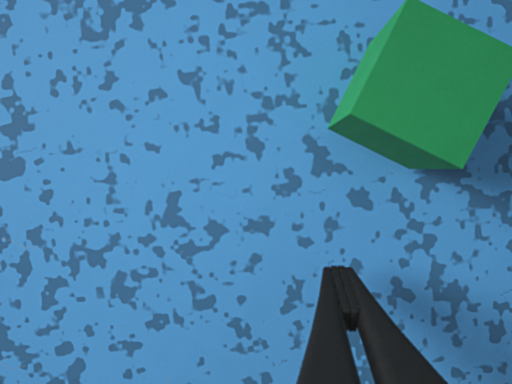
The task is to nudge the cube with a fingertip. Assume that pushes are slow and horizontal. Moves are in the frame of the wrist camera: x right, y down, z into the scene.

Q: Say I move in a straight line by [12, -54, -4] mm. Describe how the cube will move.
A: It slides, and turns clockwise by about 20° (seen from above).

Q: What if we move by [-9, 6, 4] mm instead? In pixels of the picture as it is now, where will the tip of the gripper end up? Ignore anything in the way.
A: [306, 289]

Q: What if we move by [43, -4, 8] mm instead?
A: [456, 256]

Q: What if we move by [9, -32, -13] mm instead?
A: [378, 173]

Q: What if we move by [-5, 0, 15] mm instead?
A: [314, 264]

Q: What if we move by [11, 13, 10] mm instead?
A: [360, 305]
